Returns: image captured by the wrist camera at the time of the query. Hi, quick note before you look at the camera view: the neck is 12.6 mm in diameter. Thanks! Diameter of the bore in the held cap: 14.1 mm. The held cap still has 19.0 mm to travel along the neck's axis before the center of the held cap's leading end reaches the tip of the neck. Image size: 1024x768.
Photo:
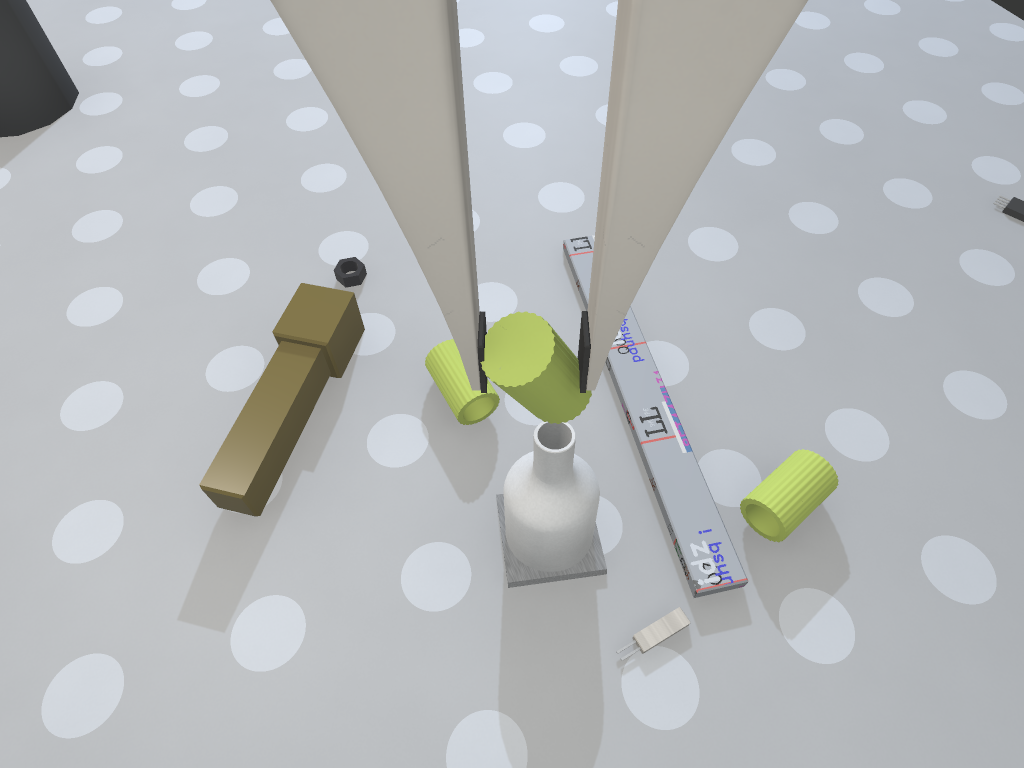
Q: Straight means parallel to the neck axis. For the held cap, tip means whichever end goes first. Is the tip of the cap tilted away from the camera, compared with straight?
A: Yes
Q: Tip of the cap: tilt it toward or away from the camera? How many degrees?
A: Toward, 21°
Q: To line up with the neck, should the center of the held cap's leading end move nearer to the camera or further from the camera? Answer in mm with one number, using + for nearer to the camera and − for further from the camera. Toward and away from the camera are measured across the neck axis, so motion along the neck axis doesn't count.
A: 1.6
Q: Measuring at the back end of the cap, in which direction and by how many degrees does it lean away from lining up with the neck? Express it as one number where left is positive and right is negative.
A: +20°
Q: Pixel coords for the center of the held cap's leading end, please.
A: (559, 390)
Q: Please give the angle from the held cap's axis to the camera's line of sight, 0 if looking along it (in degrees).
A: 27 degrees
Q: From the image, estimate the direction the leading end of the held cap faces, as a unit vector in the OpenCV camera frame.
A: [0.39, 0.33, 0.86]
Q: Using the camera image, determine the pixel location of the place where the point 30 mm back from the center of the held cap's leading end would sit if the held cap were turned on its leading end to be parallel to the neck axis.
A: (564, 311)
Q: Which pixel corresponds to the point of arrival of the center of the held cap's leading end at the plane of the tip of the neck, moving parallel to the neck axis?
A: (556, 430)
